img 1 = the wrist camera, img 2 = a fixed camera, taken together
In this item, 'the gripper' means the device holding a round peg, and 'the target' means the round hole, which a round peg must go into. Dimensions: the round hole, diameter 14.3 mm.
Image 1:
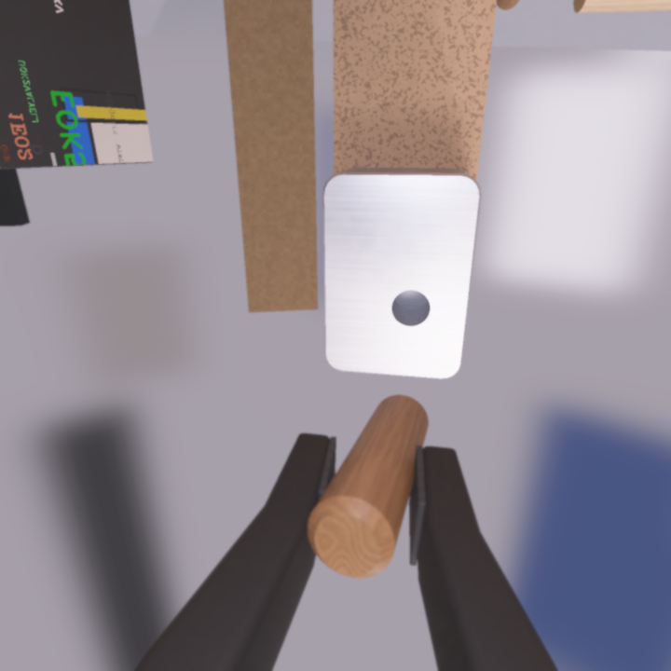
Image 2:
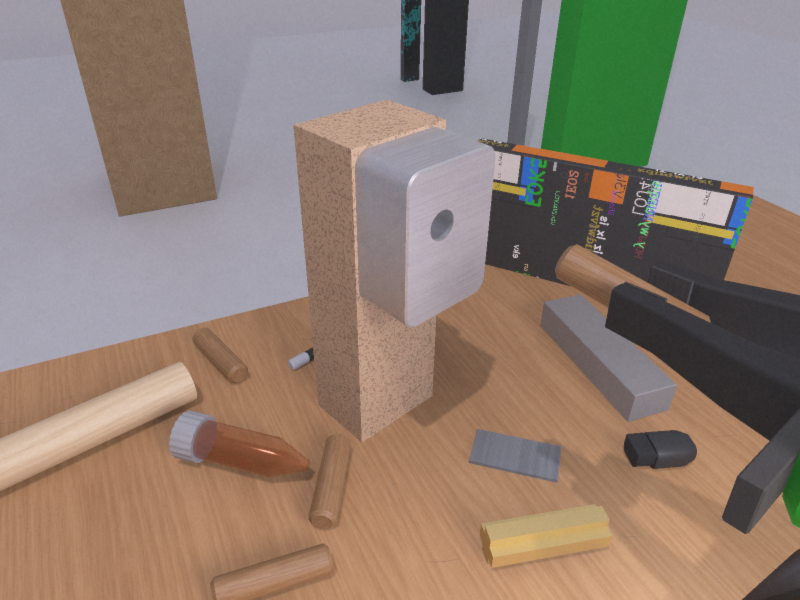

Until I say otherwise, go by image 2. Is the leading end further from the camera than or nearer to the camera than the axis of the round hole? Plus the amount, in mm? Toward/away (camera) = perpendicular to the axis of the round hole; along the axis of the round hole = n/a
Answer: 5 mm nearer
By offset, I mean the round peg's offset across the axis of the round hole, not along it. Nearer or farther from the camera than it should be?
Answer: nearer
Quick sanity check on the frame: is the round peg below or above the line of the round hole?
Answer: Above
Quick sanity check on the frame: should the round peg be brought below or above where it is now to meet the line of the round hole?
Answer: Below
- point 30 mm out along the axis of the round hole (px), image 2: x=496, y=251
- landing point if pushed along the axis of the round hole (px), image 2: x=444, y=205
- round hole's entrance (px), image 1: x=410, y=308
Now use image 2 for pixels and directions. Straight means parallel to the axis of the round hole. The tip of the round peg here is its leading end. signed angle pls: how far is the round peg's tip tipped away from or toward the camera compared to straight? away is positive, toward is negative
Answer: -12°
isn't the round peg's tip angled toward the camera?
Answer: yes
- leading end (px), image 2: x=563, y=259
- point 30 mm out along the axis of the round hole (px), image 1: x=408, y=340
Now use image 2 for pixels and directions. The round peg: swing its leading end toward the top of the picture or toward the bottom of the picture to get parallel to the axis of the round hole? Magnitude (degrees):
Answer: 5° down
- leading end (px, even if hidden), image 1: x=402, y=418
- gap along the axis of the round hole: 59 mm
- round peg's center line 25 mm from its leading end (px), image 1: x=382, y=462
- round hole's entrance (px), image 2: x=442, y=225
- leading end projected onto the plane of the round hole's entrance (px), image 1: x=407, y=331
